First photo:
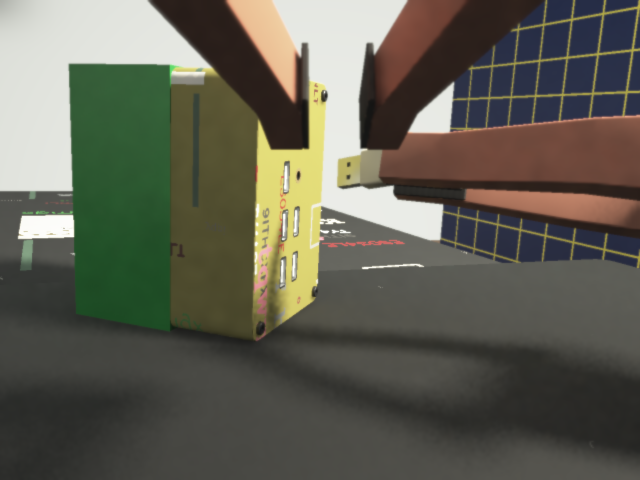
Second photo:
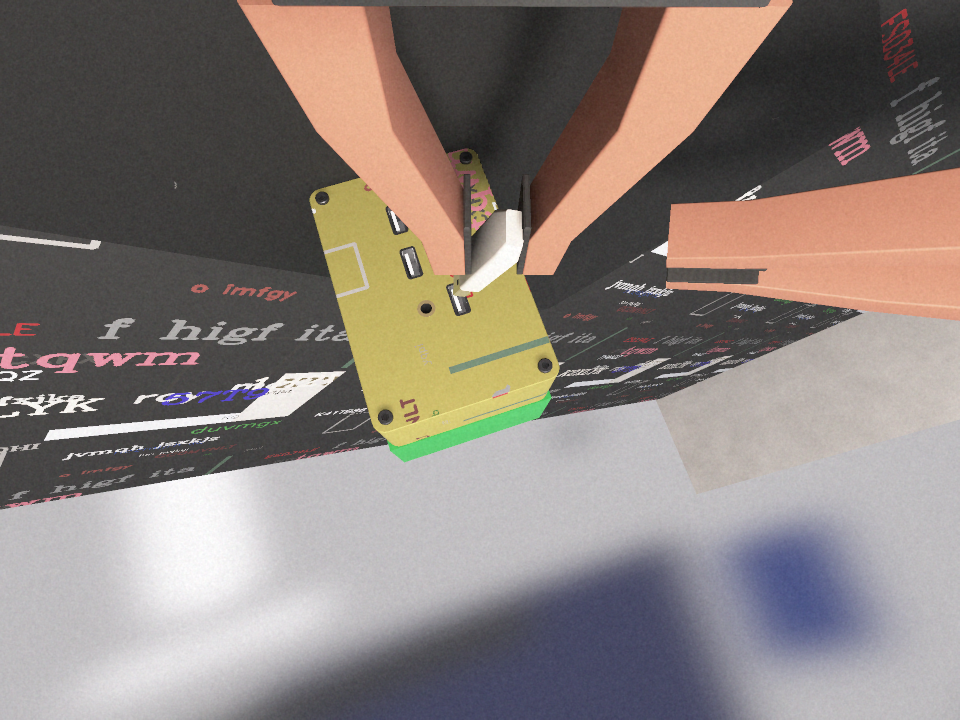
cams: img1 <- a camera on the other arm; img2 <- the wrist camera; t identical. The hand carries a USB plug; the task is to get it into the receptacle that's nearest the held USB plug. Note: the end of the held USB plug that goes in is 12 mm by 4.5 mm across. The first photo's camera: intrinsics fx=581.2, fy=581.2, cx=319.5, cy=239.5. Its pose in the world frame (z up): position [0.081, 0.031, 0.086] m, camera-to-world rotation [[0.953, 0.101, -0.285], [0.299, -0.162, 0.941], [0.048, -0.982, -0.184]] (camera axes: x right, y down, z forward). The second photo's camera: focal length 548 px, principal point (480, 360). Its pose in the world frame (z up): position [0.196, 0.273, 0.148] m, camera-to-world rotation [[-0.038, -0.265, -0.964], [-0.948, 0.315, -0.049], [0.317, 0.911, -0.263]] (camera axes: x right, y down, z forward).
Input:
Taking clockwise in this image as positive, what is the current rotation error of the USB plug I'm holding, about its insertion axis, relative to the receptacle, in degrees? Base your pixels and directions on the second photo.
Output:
+18°

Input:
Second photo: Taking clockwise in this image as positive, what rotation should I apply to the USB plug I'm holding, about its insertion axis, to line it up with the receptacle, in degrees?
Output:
-18°

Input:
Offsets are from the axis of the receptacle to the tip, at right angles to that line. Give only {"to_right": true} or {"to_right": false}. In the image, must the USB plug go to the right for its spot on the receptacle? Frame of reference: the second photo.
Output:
{"to_right": false}

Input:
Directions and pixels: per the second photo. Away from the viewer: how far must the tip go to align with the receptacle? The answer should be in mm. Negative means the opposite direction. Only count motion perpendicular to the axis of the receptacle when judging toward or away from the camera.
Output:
+3

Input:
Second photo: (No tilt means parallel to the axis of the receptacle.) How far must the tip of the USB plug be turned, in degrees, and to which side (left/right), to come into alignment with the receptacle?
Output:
18 degrees, right

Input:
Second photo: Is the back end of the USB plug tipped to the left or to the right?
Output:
right

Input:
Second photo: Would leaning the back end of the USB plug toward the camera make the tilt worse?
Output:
Yes
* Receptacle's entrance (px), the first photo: (286, 177)
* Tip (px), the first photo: (340, 174)
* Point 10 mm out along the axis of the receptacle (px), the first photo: (308, 179)
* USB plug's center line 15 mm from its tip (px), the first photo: (371, 168)
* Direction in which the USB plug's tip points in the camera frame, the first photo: [-0.80, 0.08, 0.60]
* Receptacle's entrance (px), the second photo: (458, 298)
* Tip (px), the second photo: (459, 279)
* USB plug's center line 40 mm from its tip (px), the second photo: (501, 240)
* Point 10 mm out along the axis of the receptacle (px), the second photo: (457, 288)
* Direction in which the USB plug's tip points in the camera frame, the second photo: [-0.33, 0.14, 0.93]
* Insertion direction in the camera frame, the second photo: [-0.01, 0.28, 0.96]
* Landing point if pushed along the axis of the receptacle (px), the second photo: (461, 305)
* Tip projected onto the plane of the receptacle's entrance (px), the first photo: (286, 170)

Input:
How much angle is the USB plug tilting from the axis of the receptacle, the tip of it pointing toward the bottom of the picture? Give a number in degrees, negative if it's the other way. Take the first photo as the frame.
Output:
+12

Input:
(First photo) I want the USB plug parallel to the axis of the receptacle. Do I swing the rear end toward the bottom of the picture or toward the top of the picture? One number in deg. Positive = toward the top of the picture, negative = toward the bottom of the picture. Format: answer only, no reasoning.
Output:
-12
